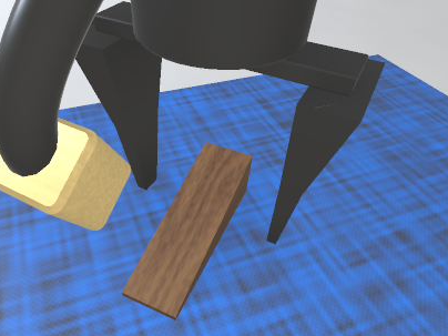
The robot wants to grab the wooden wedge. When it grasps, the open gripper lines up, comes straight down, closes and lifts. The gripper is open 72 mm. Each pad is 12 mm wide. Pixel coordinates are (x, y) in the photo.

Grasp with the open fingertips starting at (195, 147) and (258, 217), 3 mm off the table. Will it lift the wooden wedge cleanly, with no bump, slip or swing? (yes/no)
no
